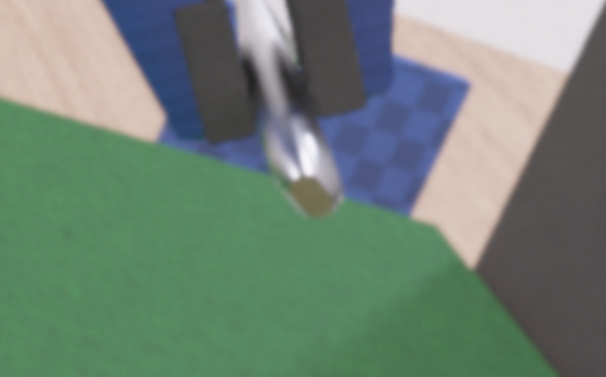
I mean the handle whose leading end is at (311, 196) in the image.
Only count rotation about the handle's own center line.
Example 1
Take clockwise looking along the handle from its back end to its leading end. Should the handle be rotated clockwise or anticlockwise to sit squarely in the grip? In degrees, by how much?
Anticlockwise, 24°

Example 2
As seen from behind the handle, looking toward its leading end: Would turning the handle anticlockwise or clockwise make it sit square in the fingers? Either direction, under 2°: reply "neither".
Anticlockwise
